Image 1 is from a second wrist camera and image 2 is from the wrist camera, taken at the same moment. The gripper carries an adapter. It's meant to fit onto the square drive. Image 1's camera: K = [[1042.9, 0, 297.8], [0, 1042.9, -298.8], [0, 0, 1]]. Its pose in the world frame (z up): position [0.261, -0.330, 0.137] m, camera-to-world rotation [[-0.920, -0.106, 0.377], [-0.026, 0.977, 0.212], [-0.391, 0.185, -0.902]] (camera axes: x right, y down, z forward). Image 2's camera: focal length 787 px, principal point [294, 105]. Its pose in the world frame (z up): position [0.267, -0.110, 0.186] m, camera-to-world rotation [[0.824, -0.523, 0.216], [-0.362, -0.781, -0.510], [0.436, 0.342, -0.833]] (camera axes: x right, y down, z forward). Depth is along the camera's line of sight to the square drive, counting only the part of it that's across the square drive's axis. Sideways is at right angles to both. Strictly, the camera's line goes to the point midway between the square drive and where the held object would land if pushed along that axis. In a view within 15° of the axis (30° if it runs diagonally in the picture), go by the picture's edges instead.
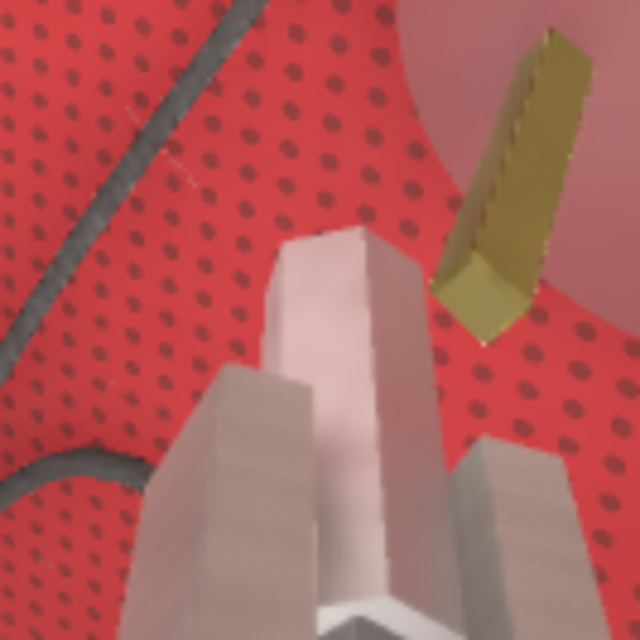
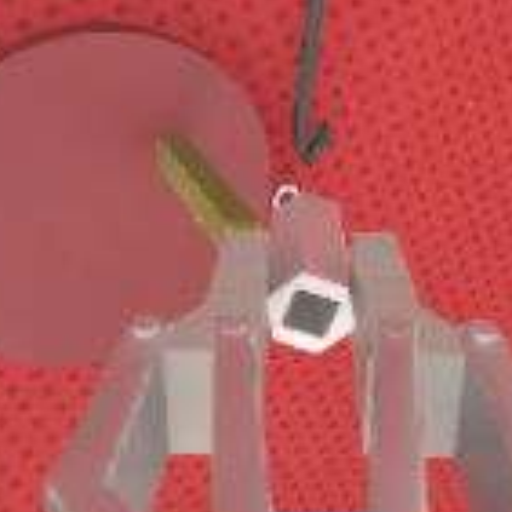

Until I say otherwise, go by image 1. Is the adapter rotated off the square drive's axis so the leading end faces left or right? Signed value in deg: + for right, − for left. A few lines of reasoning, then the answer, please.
Leading end at [342, 279]
30 mm back along its center line: [354, 567]
If it were straight, that would be at [231, 495]
The difference has a component of 144.8 px right
At about 11.22 px/mm, that's 144.8 / 11.22 = 12.9 mm
Its rear end leans asin(12.9 / 30) = 25° that way, so its leading end points left
Final answer: -25
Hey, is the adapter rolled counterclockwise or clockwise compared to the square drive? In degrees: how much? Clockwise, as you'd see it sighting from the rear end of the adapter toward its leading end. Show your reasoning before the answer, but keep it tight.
Across its leading end, its midline runs from [293, 314] to [392, 243]
Matched to the square drive, that would run from [303, 319] to [383, 238]
So it's rolled about 10° clockwise
Final answer: clockwise, 10°
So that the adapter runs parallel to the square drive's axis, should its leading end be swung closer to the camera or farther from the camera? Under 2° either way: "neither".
farther
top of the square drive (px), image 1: [476, 302]
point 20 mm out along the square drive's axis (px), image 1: [431, 437]
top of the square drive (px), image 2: [243, 240]
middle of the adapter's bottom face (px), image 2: [308, 225]
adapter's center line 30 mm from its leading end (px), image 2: [310, 294]
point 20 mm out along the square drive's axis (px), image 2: [276, 282]
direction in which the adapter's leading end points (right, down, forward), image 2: [0.00, -0.35, 0.94]
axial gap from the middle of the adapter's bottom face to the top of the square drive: 6.2 mm
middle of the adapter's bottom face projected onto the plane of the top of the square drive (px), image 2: [297, 213]
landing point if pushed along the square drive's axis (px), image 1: [359, 246]
